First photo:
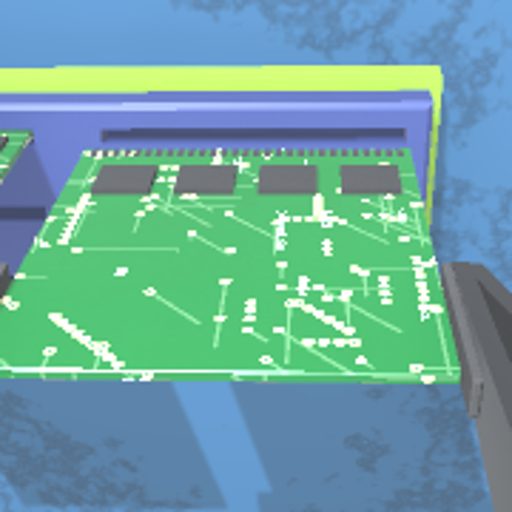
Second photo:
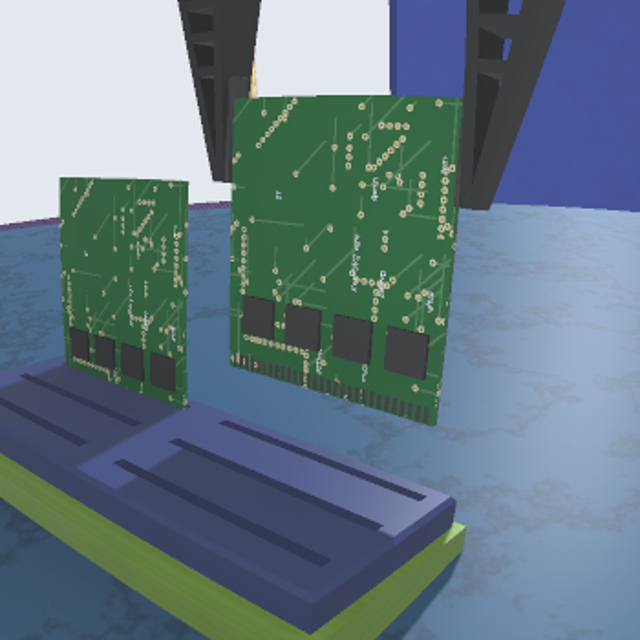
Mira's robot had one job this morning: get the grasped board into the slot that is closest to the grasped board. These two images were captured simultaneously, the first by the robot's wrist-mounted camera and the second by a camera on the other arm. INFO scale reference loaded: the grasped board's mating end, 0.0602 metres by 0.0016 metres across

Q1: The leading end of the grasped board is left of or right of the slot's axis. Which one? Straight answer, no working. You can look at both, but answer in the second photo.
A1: Right
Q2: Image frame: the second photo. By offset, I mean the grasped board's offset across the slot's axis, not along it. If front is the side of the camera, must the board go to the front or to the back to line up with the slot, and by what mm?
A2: To the front, 3 mm.
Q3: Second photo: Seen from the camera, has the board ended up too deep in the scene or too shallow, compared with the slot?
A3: Too deep
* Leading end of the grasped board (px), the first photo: (246, 152)
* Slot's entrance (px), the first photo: (252, 135)
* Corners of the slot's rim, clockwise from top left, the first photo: (100, 128), (407, 127), (406, 143), (101, 143)
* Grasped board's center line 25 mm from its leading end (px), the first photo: (236, 213)
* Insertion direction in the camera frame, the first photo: [0.04, -0.51, 0.86]
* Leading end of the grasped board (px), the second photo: (323, 392)
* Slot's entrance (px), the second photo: (312, 456)
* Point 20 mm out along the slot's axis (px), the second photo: (317, 377)
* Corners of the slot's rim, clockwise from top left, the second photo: (217, 423), (226, 419), (427, 496), (419, 501)
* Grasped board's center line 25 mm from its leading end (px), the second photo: (328, 287)
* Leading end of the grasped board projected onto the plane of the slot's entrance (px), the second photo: (319, 452)
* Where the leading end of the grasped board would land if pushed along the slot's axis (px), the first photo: (250, 122)
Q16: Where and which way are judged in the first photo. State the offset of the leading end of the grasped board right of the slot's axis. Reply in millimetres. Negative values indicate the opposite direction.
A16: -1
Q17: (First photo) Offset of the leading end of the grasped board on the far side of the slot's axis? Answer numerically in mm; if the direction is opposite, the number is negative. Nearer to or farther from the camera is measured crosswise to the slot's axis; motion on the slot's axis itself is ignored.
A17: -3
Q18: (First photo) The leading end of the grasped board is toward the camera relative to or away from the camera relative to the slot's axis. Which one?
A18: Toward
